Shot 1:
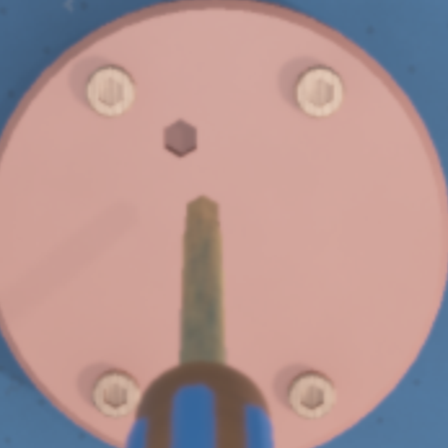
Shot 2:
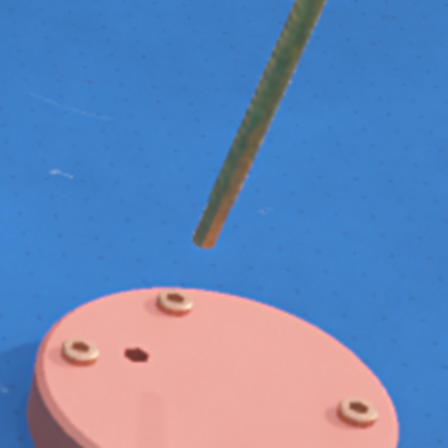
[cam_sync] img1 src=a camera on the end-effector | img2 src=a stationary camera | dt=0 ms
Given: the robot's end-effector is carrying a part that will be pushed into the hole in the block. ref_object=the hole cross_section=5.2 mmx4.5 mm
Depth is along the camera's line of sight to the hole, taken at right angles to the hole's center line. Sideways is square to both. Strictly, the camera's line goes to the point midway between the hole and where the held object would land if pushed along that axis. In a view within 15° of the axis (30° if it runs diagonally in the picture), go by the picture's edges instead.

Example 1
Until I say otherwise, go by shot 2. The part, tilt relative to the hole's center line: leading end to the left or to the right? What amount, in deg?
Left, 7.9°

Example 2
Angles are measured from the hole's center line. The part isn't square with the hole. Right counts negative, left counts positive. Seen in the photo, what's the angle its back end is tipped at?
-7.9°

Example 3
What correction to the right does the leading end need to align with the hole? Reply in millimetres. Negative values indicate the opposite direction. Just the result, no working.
-6.8

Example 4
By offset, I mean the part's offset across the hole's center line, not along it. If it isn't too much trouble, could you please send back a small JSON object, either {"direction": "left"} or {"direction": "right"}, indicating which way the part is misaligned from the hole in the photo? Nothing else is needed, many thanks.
{"direction": "right"}

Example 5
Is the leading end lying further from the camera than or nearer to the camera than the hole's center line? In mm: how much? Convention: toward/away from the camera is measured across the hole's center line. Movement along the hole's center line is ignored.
0.0 mm

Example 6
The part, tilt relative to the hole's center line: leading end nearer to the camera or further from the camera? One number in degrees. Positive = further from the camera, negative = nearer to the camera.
3.5

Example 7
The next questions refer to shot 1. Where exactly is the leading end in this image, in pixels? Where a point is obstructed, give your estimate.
(202, 212)

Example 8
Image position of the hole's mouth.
(180, 138)

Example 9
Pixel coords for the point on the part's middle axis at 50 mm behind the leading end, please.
(202, 368)

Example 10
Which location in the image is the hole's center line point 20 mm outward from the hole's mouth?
(175, 156)

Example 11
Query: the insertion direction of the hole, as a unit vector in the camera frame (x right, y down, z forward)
[0.02, -0.35, 0.94]

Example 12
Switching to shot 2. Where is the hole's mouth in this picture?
(136, 355)

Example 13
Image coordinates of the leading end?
(202, 242)

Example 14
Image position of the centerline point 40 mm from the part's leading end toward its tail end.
(283, 62)

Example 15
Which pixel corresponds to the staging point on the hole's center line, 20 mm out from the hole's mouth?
(156, 270)

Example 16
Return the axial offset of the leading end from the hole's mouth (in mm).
28.0 mm

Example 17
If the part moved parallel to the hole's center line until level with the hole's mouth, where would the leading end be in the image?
(172, 363)

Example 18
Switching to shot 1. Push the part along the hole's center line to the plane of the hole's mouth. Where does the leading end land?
(206, 181)
